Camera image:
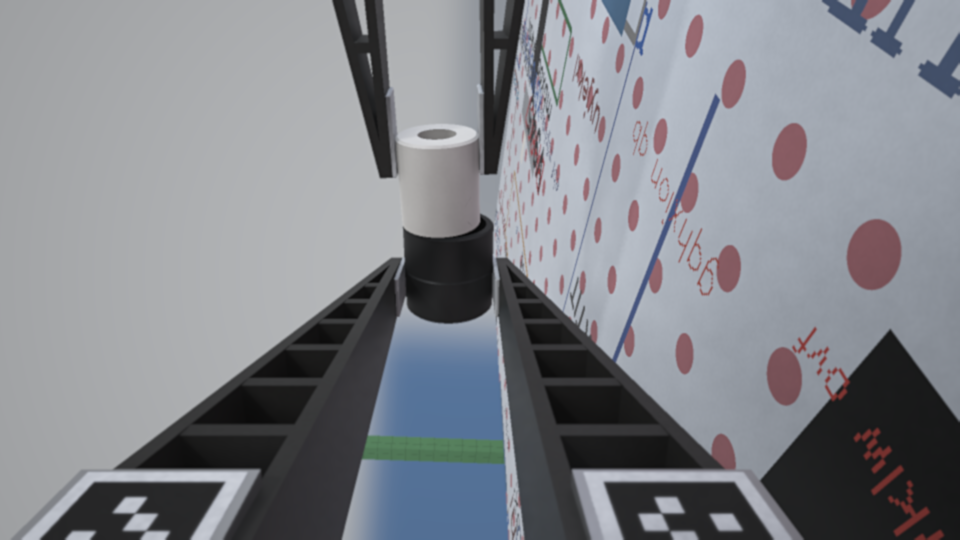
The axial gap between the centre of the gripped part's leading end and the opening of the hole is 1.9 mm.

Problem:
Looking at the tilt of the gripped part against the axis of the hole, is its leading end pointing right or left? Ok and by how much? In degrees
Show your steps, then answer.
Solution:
Leading end at (441, 220)
20 mm back along its center line: (437, 144)
If it were straight, that would be at (439, 142)
The difference has a component of 2.2 px left
At about 4.15 px/mm, that's 2.2 / 4.15 = 0.5 mm
Its back end leans asin(0.5 / 20) = 1° that way, so its leading end points right
=> Right, 1°

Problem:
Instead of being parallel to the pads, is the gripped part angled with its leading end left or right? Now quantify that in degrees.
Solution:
0°

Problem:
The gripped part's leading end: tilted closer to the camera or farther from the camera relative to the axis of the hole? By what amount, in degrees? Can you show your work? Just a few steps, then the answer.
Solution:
If it were straight, the gripped part would be seen about 70° from end-on
It's seen about 66° from end-on
Its back end leans 70 - 66 = 4° closer to the camera, so its leading end points farther from the camera
=> Farther, 4°

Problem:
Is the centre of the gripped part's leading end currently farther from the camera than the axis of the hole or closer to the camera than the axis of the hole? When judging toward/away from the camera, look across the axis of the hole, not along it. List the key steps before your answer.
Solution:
Leading end at (441, 220), hole at (448, 223)
Gap along the axis ≈ 1.9 mm
Pushed straight in, it lands at (441, 227)
Its miss has a component of 4.3 px closer to the camera
Scale that way ≈ 1.34 px/mm
Offset = 4.3 / 1.34 = 3.2 mm
=> Closer

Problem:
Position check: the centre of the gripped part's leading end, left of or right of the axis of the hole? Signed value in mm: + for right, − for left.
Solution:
-1.8

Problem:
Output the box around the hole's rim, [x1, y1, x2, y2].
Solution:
[410, 210, 486, 237]

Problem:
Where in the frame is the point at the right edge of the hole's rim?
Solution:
(486, 222)

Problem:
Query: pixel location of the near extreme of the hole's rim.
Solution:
(448, 237)

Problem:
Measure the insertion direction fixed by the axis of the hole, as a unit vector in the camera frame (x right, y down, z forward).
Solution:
[0.00, 0.91, 0.42]

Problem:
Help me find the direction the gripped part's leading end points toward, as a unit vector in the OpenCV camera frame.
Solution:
[0.02, 0.87, 0.48]
